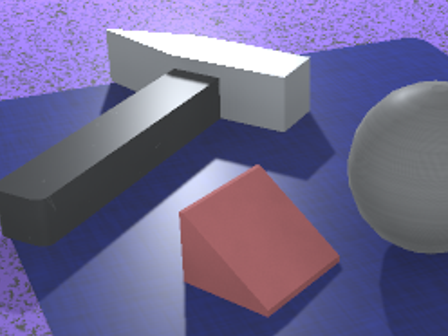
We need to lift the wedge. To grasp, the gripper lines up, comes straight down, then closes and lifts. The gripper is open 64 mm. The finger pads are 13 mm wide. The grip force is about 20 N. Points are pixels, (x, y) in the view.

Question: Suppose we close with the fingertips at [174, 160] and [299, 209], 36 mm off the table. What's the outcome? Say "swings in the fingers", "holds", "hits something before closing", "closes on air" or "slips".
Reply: closes on air
